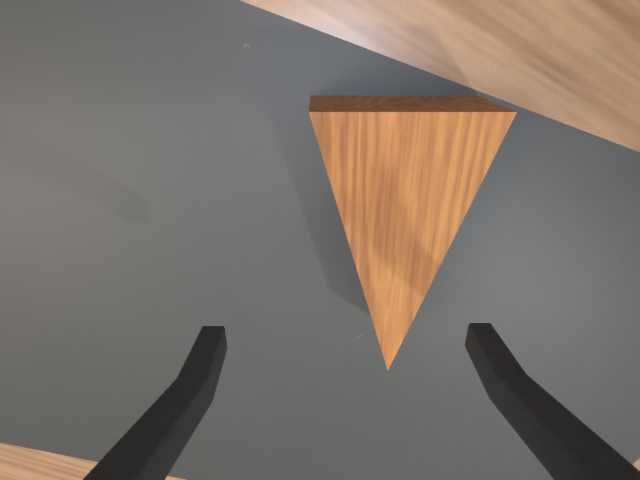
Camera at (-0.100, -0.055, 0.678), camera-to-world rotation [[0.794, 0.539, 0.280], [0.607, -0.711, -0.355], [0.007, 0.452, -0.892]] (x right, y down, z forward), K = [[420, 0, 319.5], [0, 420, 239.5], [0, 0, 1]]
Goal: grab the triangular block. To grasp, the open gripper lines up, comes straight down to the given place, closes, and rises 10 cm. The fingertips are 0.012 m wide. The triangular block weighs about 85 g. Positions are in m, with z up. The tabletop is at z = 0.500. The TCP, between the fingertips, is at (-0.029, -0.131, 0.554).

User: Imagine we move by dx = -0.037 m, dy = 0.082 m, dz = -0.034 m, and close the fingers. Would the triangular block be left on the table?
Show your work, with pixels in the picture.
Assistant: Open fingertips: (277, 77) and (533, 75)
Their height above the table: 0.021 m
Way in: clear.
Between the pads: nothing. They close 0.003 m to the side of it.
Answer: Yes.

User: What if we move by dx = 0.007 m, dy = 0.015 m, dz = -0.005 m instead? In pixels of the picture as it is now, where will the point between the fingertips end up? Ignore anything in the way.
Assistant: (384, 312)

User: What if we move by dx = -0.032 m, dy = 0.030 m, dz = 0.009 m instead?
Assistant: (329, 247)

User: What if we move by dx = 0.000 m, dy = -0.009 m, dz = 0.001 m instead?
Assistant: (332, 352)

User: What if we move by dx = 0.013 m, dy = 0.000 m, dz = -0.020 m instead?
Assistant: (367, 320)

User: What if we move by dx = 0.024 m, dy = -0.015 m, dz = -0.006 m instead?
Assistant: (368, 377)

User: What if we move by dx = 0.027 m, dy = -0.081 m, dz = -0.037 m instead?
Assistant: (287, 410)

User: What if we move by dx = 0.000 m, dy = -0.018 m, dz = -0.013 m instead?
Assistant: (317, 342)
